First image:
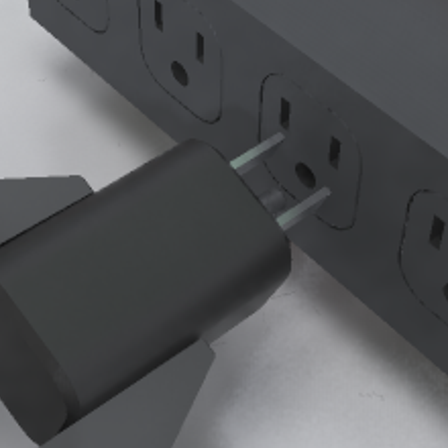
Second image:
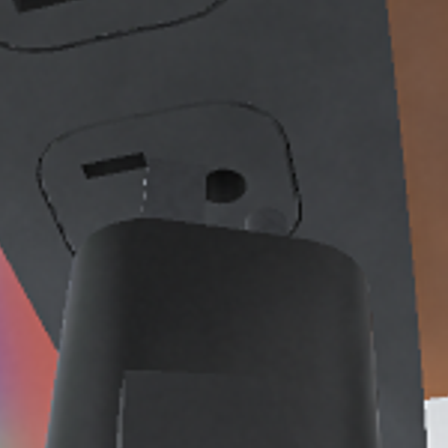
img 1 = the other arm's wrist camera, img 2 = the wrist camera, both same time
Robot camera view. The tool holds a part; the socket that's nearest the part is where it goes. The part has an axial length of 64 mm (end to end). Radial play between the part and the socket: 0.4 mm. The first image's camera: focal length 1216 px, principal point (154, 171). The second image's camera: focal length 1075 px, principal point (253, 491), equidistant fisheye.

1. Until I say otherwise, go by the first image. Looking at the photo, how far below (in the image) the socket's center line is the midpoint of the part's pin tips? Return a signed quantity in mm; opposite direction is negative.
2.8
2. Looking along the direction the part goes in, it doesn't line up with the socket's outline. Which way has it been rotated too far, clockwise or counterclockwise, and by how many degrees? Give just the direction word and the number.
clockwise 21
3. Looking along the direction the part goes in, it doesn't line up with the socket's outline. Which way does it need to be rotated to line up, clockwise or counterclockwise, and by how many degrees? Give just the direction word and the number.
counterclockwise 21
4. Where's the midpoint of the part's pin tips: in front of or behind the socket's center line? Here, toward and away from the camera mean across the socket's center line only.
behind
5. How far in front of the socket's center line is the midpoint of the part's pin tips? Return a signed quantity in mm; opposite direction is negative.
-3.9
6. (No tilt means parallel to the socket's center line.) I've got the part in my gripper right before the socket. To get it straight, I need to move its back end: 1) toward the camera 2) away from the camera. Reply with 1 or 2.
2
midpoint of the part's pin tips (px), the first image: (290, 182)
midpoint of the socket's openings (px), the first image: (307, 153)
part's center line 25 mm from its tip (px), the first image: (188, 248)
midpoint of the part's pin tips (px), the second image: (214, 212)
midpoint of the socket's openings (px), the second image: (172, 196)
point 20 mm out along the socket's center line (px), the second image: (177, 331)
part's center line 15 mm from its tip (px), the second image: (210, 312)
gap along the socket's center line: 4.1 mm
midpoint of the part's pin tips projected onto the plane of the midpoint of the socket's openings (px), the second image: (212, 187)
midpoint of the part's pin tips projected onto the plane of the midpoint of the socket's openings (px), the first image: (306, 172)
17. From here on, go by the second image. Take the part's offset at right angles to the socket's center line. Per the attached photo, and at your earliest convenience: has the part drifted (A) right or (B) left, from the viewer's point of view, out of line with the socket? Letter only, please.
A
